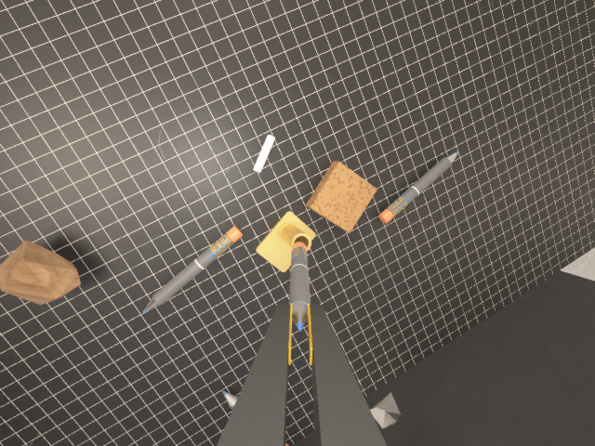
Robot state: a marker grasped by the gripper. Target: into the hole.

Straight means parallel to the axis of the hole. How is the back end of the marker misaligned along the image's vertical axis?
Tilted down
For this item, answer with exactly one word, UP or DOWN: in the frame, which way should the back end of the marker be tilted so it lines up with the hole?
UP
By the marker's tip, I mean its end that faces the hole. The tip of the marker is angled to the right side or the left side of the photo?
It is angled to the right side.
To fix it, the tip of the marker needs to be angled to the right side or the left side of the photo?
It needs to be angled to the left side.
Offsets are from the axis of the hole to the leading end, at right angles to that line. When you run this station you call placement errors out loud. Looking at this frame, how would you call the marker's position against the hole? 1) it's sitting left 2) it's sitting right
1
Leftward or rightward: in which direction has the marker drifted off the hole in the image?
Leftward
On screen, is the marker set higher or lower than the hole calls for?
lower
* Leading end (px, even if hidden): [299, 248]
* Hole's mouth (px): [301, 243]
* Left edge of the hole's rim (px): [294, 243]
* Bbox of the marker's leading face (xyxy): [293, 242, 305, 254]
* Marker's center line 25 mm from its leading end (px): [299, 259]
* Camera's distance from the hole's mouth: 28.5 cm
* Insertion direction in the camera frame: [-0.27, -0.17, 0.95]
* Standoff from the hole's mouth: 11 mm
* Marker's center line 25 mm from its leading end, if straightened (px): [308, 256]
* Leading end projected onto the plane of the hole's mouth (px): [295, 245]
